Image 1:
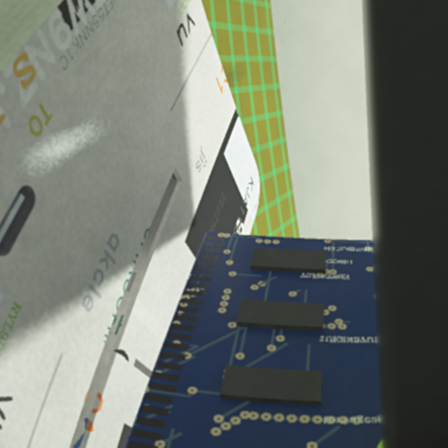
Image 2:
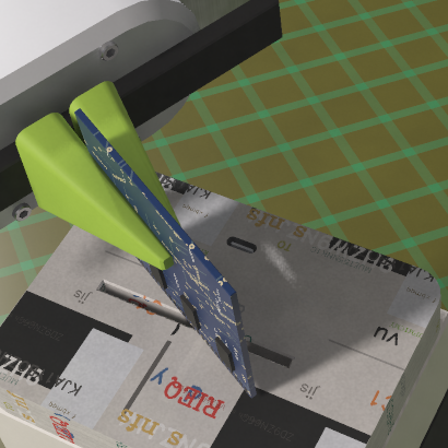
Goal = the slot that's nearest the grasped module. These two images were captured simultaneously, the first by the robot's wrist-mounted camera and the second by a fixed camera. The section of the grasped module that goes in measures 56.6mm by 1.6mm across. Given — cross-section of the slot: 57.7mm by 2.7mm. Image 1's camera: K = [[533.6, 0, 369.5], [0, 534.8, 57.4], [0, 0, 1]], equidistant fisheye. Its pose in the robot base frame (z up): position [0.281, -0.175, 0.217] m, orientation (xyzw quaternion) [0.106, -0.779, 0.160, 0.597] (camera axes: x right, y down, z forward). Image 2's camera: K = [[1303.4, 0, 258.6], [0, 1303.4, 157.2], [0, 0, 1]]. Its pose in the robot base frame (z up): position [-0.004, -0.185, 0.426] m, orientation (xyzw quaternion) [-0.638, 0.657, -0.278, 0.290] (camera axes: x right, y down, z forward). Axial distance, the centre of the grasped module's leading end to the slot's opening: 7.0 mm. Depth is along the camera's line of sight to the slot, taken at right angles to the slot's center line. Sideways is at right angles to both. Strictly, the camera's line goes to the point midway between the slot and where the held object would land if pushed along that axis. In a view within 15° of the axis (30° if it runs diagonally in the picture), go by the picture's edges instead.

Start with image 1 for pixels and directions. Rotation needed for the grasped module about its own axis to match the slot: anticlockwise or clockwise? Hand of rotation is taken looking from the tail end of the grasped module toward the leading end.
anticlockwise
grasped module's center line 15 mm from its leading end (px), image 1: [268, 350]
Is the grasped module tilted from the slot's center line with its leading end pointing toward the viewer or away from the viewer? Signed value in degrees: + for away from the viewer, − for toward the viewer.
-11
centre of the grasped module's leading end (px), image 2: [186, 314]
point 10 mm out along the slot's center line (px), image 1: [178, 341]
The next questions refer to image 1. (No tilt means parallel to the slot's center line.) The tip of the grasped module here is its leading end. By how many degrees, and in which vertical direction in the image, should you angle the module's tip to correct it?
4° up
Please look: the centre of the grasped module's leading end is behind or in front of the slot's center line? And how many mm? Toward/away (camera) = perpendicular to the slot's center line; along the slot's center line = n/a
behind, 2.0 mm
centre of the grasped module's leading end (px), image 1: [165, 339]
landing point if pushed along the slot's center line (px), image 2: [190, 328]
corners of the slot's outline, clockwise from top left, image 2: [103, 281], [292, 358], [287, 366], [98, 288]
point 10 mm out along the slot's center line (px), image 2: [187, 301]
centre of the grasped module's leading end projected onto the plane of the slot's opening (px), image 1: [125, 330]
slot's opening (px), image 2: [192, 322]
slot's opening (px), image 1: [118, 327]
